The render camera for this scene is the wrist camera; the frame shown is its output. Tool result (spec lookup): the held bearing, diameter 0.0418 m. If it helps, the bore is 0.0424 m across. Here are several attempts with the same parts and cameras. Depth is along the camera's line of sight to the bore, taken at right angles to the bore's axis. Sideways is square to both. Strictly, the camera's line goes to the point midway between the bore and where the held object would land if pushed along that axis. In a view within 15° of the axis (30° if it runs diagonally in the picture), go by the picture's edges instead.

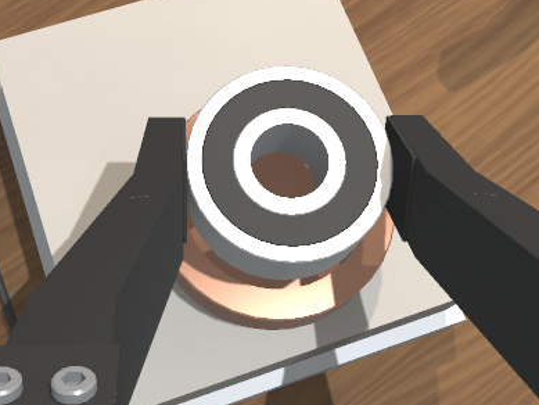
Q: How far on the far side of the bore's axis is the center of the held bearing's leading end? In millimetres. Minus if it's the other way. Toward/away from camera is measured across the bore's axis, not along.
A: 0

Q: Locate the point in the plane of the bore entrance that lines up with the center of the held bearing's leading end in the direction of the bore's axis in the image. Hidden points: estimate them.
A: (274, 198)

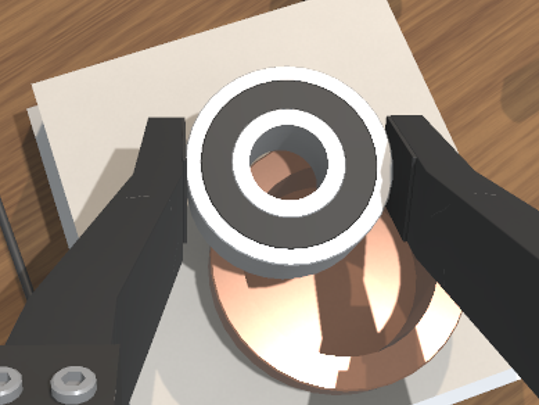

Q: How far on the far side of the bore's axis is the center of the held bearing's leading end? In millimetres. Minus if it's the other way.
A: +7

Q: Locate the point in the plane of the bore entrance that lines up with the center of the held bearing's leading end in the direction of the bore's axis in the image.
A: (280, 186)

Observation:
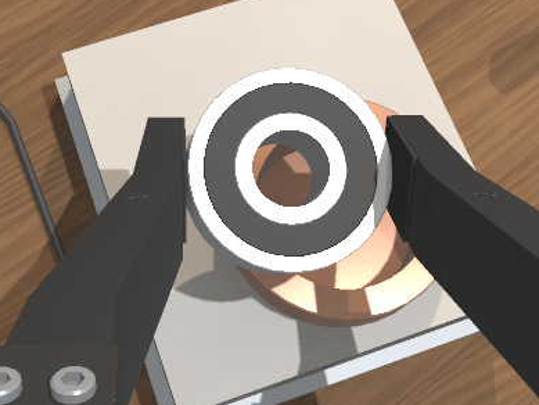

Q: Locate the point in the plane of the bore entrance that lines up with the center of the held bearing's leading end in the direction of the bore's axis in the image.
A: (268, 201)

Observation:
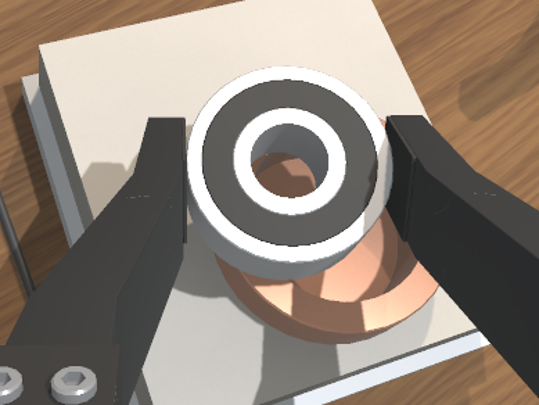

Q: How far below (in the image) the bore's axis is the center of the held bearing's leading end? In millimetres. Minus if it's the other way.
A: -2

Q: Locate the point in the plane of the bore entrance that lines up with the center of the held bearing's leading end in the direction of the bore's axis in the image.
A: (271, 198)

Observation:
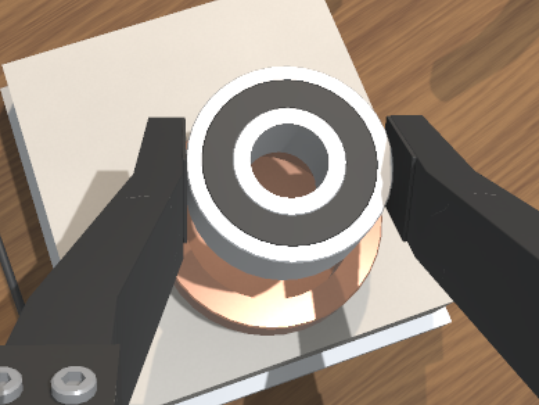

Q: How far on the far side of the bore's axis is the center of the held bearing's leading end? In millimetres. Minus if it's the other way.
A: 0

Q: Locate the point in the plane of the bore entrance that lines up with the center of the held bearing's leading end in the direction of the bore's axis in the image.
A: (268, 214)

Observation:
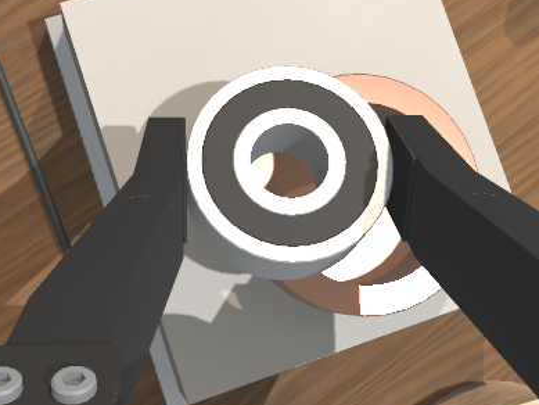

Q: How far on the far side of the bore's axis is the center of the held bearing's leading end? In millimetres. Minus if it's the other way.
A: -20

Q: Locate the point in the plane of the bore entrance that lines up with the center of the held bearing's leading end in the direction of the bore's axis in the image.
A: (274, 188)

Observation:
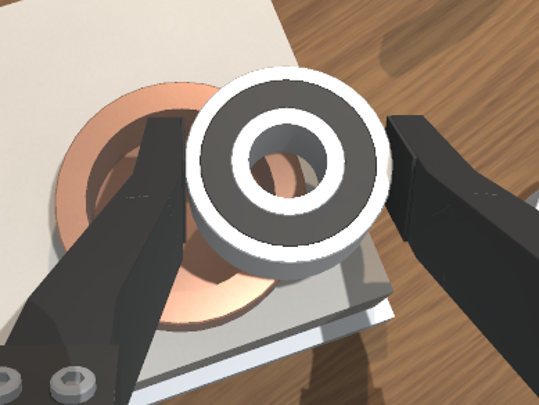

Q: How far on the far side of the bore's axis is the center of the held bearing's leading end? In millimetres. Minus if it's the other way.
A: +6

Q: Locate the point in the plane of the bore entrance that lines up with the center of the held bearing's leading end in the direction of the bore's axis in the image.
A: (281, 188)

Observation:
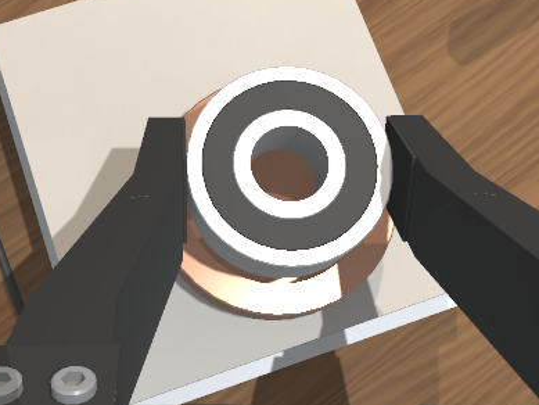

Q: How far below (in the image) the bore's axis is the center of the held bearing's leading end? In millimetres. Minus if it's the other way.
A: 0

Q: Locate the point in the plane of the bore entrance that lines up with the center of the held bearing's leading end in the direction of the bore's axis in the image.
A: (275, 191)
